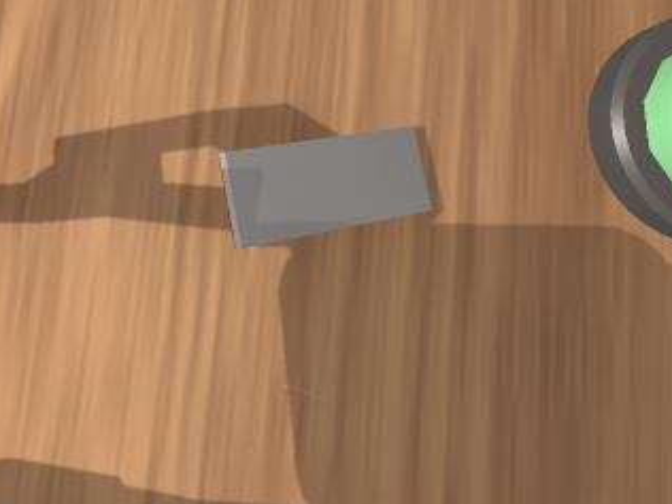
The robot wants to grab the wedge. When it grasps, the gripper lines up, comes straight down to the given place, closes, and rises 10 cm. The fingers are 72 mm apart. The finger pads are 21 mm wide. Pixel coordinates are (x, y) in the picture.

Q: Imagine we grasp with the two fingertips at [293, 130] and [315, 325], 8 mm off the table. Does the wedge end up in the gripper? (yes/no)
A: yes
